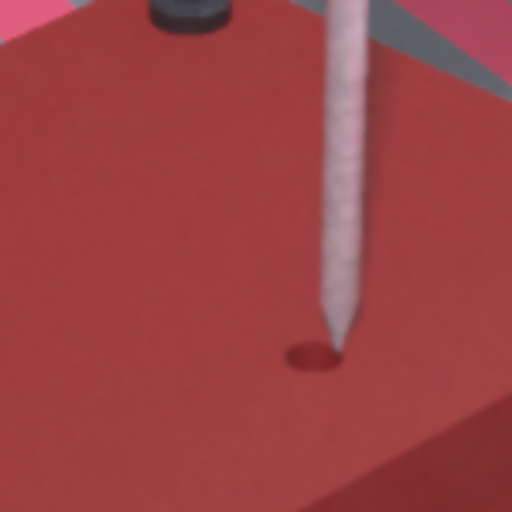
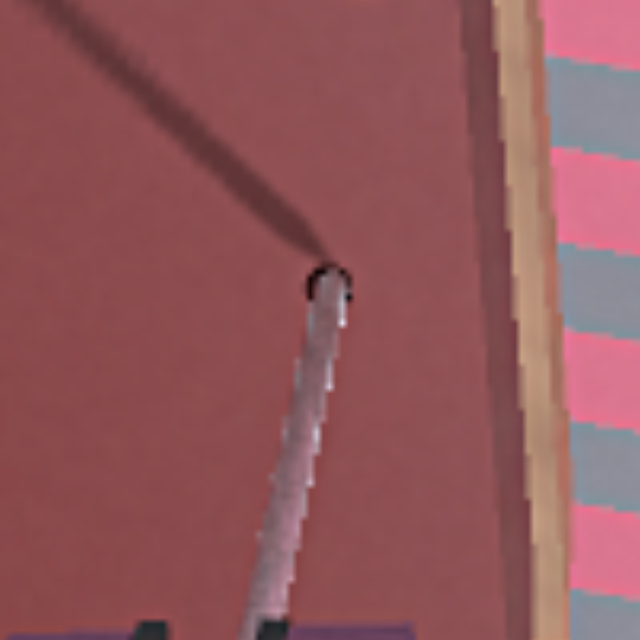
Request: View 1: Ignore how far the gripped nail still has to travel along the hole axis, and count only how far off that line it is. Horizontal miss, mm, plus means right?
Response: 1 mm
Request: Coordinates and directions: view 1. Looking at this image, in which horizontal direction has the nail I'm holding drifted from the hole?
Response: To the right.
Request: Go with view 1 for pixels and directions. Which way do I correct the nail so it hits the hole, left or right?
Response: left
